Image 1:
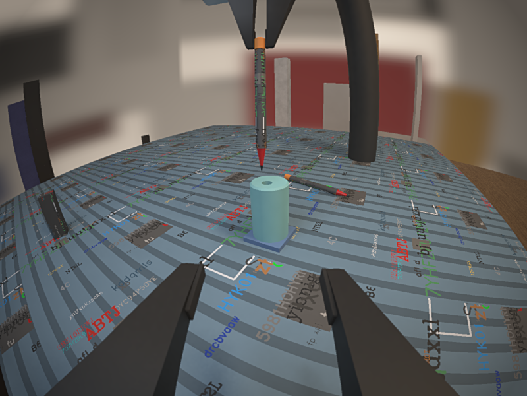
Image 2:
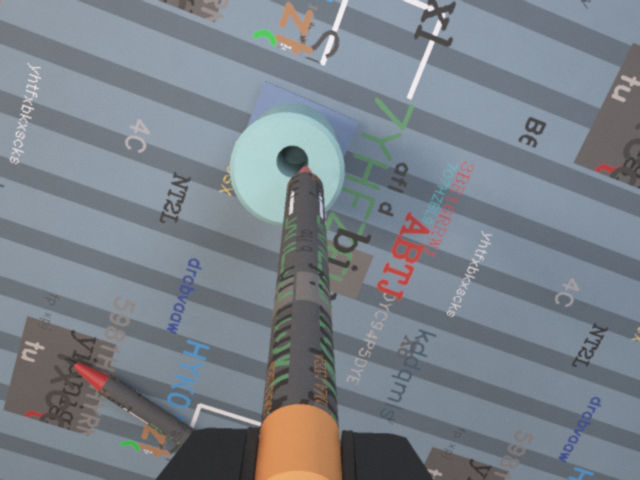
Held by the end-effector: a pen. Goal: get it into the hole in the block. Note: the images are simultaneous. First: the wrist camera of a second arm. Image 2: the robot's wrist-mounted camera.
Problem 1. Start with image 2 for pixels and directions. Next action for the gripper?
Swing the pen's back end 8.2° up in the image, pivoting on its leading end. Shift the pen 4.3 mm left. Then slide it straight in.
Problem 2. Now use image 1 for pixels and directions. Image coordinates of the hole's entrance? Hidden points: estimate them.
(266, 182)
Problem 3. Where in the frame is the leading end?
(261, 170)
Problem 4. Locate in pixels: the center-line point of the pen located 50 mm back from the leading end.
(260, 114)
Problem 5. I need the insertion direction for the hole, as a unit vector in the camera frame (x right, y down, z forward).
[0.02, 0.90, 0.43]
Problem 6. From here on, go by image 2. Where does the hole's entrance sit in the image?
(292, 161)
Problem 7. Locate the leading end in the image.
(305, 166)
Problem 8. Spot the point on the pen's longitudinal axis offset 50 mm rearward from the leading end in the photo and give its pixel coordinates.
(304, 235)
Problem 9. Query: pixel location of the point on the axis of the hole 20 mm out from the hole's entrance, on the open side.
(289, 172)
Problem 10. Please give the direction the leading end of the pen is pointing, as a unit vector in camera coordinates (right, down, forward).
[-0.02, -0.41, 0.91]
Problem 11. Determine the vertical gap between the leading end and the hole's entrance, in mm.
11.5 mm
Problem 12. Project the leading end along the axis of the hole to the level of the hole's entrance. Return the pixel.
(306, 160)
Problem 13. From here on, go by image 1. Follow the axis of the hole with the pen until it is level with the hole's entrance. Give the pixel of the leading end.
(262, 182)
